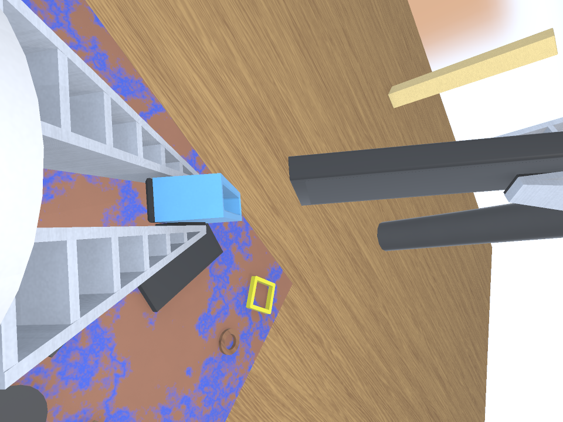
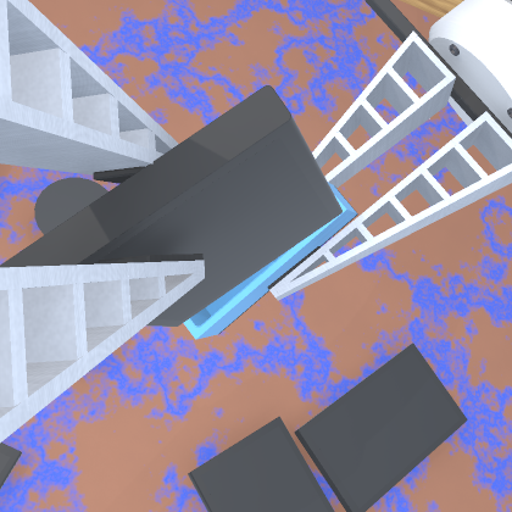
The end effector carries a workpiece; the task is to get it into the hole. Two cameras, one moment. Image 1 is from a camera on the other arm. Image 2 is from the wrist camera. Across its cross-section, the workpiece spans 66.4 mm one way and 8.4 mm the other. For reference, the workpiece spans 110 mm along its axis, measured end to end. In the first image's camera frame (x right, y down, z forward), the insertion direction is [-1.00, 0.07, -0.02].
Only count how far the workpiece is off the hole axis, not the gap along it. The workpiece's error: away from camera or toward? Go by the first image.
Toward the camera.

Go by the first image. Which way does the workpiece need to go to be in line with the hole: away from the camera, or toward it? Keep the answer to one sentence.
It needs to go away from the camera.

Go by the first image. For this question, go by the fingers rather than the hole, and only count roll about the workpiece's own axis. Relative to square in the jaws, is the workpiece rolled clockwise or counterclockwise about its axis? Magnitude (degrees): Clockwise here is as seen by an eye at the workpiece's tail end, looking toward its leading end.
counterclockwise, 30°

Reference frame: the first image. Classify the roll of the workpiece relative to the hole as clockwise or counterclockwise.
clockwise

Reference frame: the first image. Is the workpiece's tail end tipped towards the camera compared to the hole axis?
yes

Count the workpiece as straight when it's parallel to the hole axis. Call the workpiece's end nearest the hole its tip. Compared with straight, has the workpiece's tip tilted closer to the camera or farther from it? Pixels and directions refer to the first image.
Farther from the camera.

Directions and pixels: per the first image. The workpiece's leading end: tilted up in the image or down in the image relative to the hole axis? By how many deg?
down, 1°
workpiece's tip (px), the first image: (296, 186)
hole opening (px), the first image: (233, 202)
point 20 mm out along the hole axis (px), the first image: (279, 199)
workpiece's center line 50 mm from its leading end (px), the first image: (416, 175)
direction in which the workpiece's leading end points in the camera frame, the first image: [-0.99, 0.08, 0.11]
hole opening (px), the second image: (258, 259)
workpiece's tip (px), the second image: (253, 259)
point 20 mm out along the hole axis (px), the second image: (240, 258)
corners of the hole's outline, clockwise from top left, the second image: (182, 308), (319, 189), (335, 208), (196, 328)
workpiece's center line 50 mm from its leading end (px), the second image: (214, 240)
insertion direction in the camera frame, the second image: [0.17, 0.10, 0.98]
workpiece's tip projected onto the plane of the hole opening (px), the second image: (276, 260)
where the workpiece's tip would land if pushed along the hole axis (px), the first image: (231, 190)

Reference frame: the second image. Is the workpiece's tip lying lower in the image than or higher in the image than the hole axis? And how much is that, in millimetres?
lower, 0.1 mm

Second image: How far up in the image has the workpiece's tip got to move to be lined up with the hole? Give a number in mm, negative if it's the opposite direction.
0.1

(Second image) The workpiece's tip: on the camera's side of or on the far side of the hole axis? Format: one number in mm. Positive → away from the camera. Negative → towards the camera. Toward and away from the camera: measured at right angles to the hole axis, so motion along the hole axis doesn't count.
-6.8
